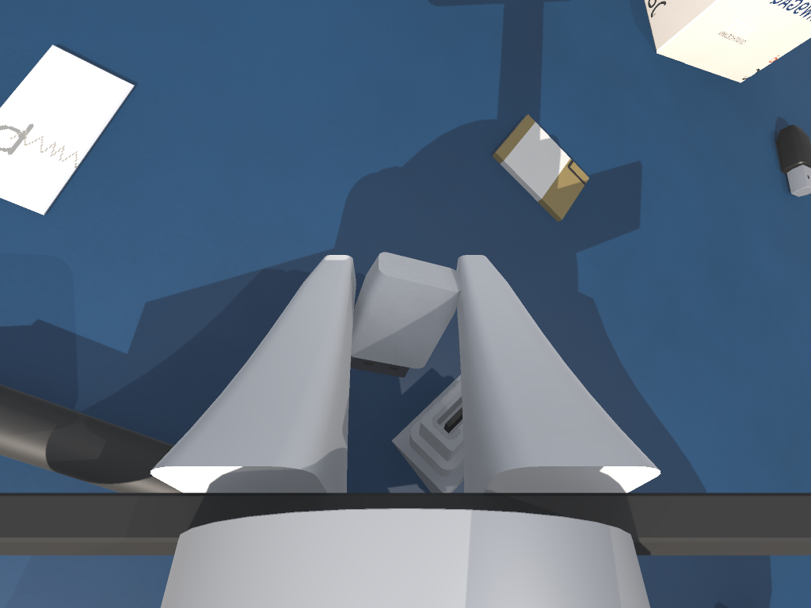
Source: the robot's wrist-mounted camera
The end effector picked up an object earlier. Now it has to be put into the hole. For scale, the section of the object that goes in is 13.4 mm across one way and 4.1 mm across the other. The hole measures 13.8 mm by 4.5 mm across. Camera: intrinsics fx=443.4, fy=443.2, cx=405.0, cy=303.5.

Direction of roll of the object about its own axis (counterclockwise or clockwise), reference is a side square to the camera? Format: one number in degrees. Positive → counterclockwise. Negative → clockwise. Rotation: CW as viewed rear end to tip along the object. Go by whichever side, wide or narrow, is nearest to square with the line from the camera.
+18

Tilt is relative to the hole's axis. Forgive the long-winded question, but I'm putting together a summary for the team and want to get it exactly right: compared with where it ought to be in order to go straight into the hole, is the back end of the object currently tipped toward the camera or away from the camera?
Away

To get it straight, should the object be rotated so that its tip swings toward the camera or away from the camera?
Away from the camera

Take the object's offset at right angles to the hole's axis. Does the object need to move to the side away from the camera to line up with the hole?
No

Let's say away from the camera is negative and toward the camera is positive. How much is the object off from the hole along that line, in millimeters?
-4.8 mm

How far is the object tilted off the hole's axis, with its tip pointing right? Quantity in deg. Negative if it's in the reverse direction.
-14

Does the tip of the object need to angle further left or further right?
Further right

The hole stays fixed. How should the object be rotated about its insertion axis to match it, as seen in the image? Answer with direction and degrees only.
counterclockwise 45 degrees
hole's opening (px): (463, 408)
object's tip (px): (377, 366)
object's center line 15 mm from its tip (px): (396, 324)
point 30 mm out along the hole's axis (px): (488, 340)
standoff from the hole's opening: 0.0040 m
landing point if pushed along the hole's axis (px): (377, 374)
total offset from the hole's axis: 0.0218 m
